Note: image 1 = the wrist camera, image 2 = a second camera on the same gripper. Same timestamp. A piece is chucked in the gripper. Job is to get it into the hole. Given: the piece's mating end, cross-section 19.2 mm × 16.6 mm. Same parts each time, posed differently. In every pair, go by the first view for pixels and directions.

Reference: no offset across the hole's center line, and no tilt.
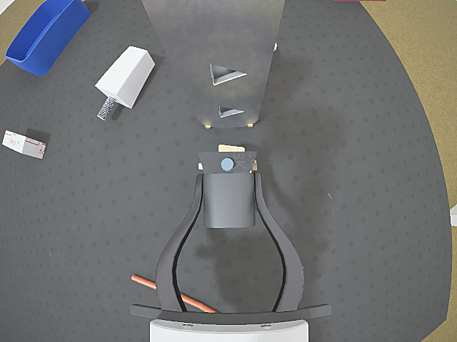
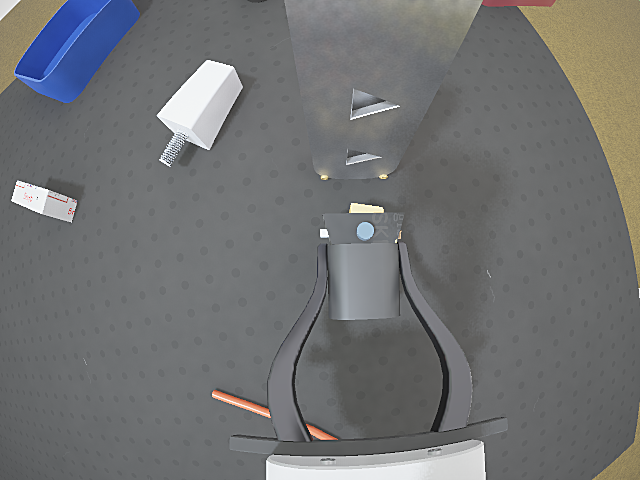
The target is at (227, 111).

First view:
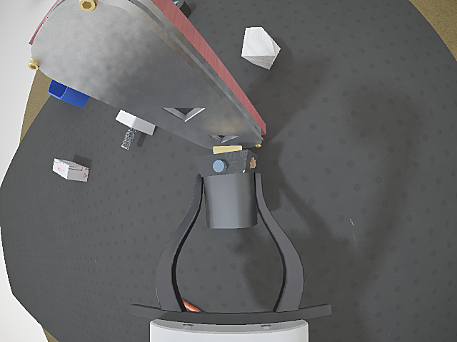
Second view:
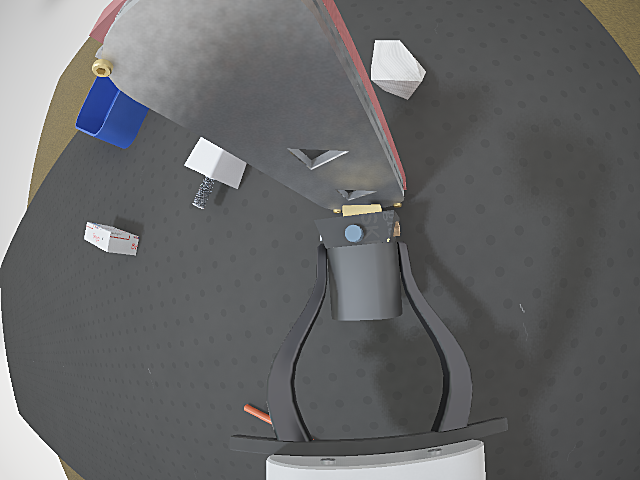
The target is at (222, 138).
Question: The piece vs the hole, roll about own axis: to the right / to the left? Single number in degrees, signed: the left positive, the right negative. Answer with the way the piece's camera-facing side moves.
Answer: -2

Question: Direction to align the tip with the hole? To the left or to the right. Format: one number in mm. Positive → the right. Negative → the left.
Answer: -2.2

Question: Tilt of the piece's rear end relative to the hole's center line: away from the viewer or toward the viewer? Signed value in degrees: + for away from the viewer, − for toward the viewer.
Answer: 2

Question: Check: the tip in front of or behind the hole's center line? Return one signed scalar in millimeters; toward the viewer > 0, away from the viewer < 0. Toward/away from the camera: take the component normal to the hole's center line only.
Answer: -0.9
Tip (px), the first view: (226, 147)

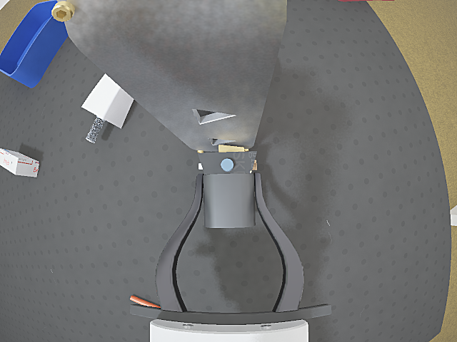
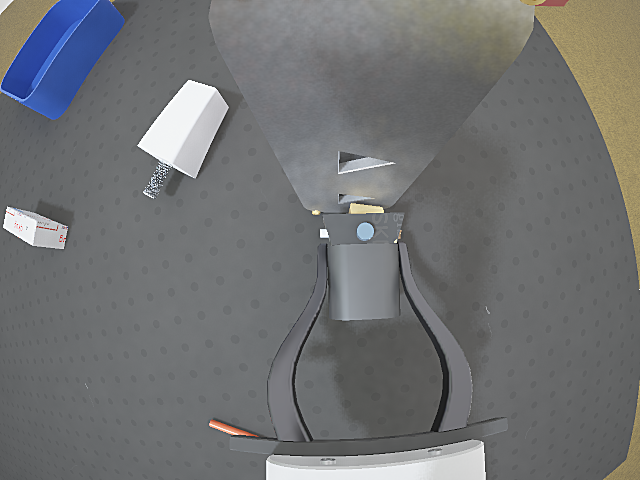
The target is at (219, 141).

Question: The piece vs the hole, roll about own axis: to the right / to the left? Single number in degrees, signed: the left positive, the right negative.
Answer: -1

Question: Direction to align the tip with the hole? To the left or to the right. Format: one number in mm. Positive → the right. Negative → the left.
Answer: -5.5

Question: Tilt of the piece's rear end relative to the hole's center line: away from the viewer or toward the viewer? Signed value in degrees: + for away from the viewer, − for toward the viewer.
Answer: -2

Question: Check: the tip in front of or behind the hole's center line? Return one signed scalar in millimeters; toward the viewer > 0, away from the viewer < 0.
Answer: -5.9
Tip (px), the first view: (228, 147)

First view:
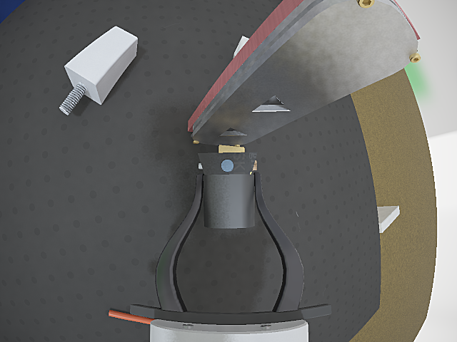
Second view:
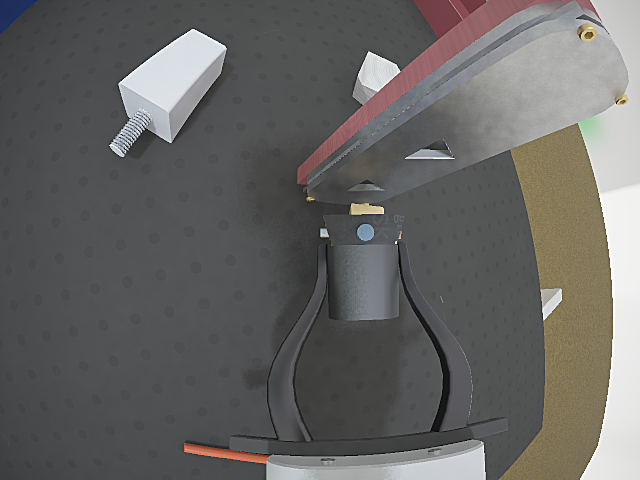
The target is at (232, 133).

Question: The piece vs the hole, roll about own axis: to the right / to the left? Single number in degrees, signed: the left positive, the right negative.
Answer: 27

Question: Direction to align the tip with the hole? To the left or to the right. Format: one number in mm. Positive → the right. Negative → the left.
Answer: 2.8

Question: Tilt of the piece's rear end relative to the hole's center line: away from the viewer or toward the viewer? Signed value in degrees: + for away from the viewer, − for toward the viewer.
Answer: 3

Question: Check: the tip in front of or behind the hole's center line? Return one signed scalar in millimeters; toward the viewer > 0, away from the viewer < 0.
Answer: 0.5
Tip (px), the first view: (228, 147)

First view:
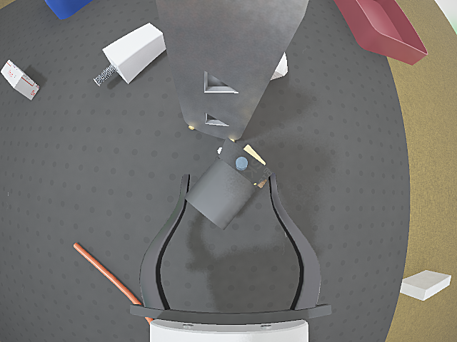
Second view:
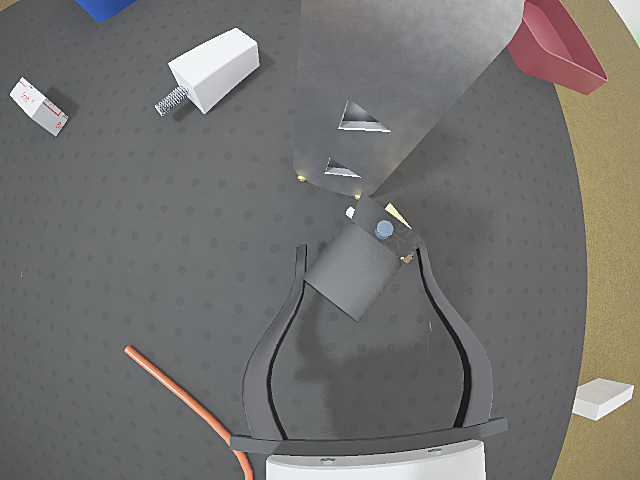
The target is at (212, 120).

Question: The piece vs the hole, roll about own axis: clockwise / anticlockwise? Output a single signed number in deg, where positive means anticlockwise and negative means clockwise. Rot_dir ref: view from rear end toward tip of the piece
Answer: 8

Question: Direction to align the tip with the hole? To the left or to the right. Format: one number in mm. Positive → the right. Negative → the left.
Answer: -33.9

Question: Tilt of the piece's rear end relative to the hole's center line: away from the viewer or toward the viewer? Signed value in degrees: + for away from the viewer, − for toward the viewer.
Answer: -1
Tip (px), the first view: (253, 153)

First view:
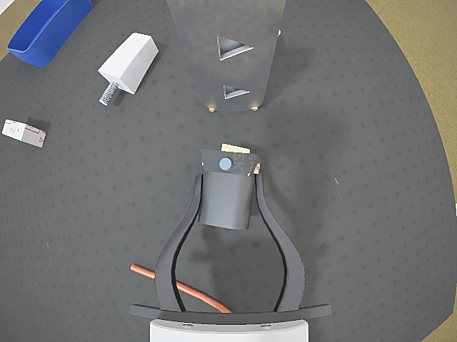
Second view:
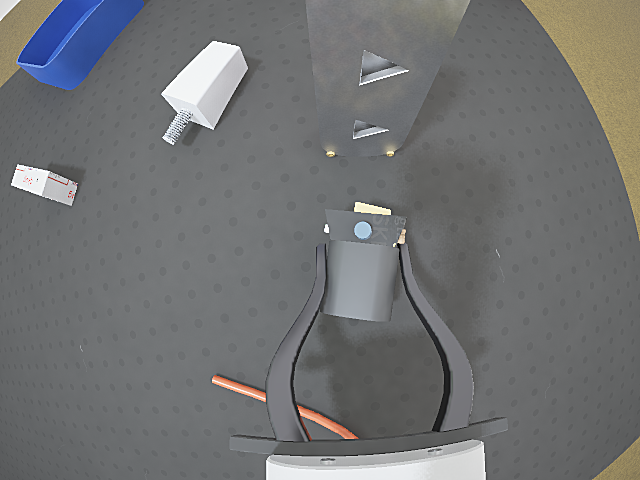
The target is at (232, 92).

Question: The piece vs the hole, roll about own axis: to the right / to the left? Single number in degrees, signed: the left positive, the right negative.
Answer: 11

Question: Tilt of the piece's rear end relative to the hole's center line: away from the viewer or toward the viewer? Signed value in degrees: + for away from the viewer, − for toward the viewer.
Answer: 1

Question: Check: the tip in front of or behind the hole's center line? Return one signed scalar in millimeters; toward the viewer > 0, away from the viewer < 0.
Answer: -6.4
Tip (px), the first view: (233, 147)
